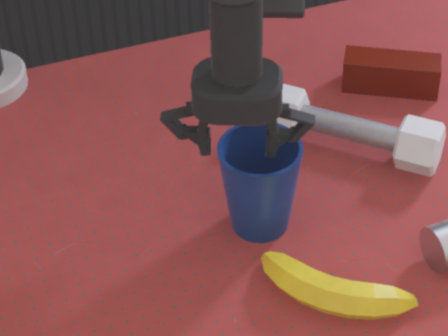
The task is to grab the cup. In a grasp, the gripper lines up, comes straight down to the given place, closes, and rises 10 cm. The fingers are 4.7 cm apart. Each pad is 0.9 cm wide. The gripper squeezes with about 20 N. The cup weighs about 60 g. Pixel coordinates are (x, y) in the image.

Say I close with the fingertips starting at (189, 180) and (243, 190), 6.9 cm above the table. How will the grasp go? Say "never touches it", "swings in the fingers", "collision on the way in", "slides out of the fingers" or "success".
collision on the way in
